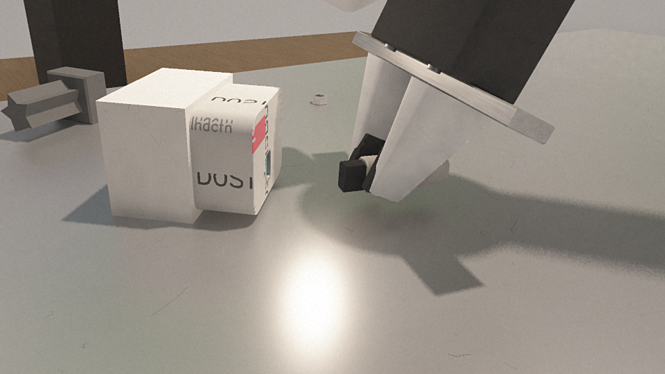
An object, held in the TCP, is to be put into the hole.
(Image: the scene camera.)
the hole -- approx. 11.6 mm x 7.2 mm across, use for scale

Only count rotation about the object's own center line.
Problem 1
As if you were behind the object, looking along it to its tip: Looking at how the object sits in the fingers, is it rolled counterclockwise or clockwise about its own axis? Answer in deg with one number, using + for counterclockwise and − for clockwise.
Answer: 0
